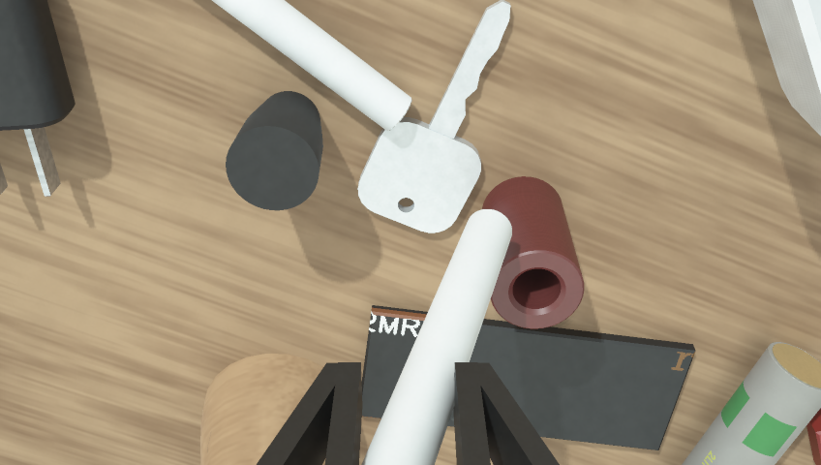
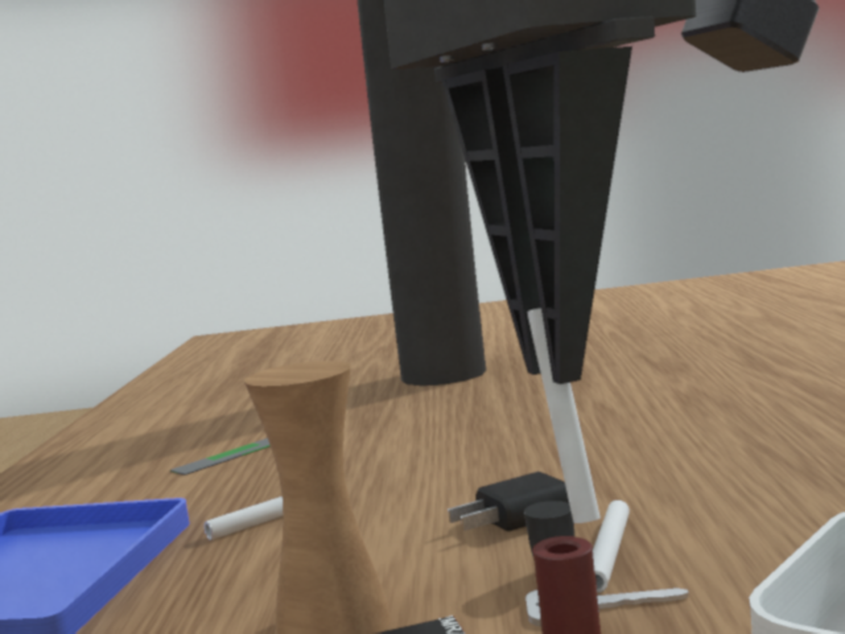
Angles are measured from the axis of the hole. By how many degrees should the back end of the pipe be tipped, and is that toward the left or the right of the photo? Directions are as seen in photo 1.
14°, toward the right.

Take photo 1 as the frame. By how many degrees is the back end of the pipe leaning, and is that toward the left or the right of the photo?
14°, toward the left.

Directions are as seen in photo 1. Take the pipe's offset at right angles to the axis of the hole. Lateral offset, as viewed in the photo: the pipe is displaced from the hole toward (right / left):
Left

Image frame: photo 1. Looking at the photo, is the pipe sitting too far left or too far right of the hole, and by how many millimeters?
Too far left, 8 mm

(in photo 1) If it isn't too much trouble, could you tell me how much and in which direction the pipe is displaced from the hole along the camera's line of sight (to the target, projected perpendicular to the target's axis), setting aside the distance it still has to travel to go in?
18 mm toward the camera
